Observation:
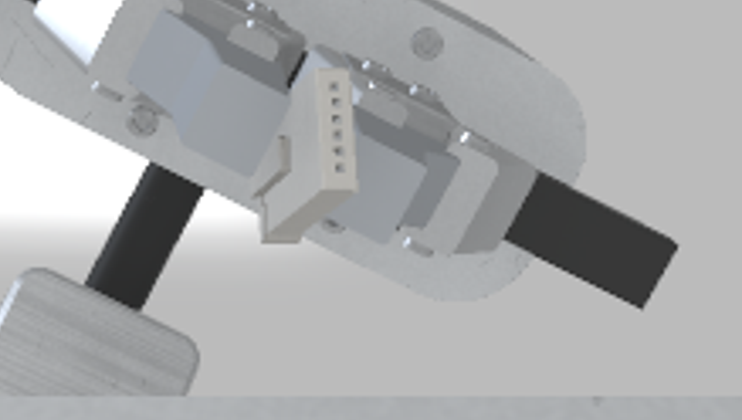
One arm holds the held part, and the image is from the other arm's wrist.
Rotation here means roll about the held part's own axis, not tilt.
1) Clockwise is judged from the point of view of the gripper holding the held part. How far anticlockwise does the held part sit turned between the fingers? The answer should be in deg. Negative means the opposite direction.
-25
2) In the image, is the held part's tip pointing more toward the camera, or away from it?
Toward
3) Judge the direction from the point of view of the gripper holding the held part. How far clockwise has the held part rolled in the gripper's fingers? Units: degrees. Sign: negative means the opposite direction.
25
